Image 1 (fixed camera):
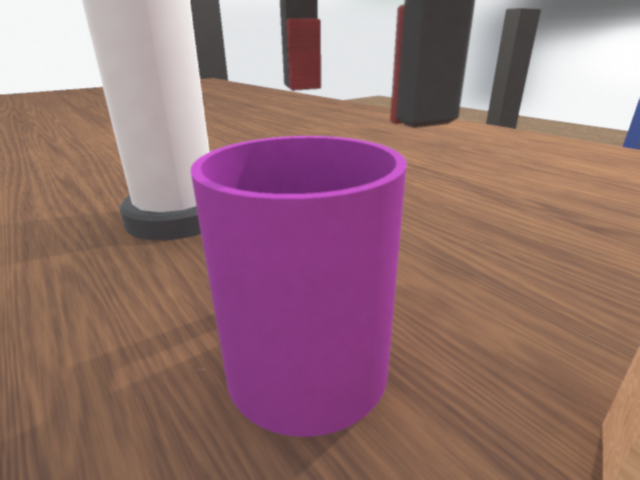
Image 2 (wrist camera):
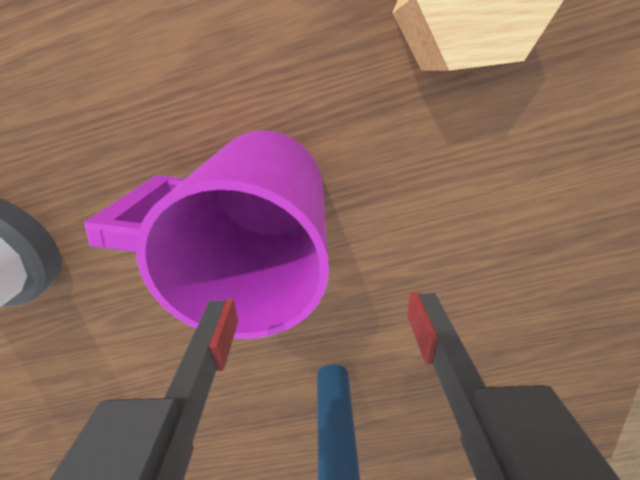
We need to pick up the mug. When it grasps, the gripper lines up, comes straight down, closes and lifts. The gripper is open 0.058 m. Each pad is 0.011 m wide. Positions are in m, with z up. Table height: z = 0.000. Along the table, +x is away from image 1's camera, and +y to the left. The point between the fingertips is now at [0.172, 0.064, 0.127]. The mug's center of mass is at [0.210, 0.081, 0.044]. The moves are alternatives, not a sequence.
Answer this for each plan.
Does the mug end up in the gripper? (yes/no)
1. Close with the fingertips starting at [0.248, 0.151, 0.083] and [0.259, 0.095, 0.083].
no
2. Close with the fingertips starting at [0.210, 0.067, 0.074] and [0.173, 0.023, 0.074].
yes
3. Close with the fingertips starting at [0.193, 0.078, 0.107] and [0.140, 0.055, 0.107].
no
